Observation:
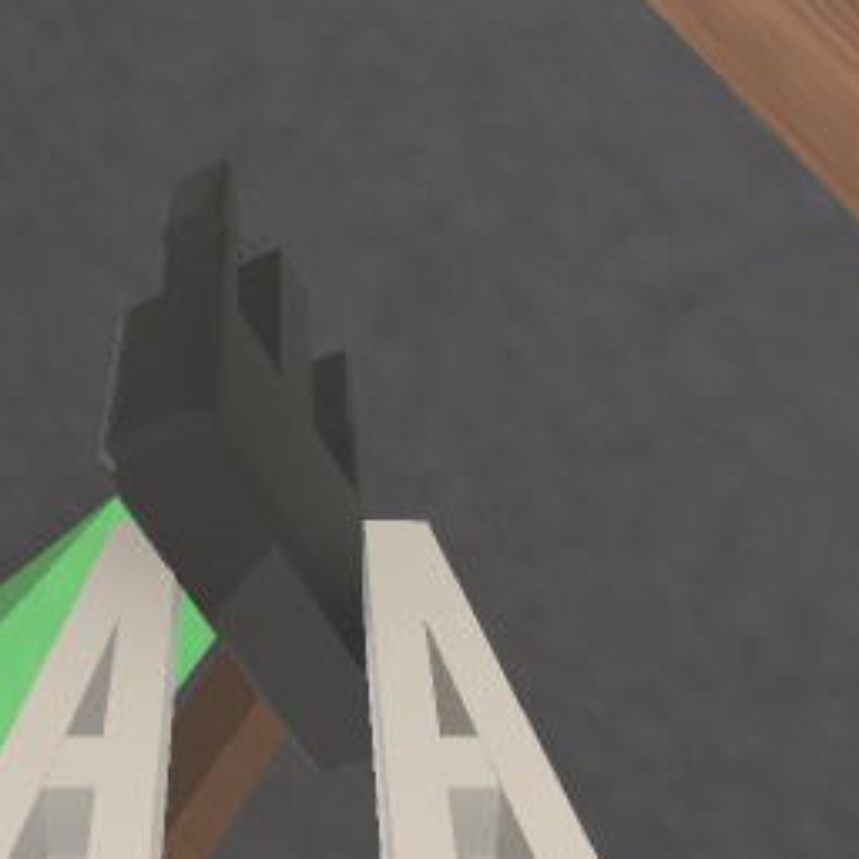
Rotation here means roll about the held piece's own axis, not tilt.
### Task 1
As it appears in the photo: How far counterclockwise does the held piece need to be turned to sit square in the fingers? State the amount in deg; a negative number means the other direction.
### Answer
-28

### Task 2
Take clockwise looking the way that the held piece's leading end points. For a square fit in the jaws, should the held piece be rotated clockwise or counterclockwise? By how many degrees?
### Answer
28° clockwise

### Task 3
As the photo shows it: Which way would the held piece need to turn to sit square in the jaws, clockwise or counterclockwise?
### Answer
Clockwise
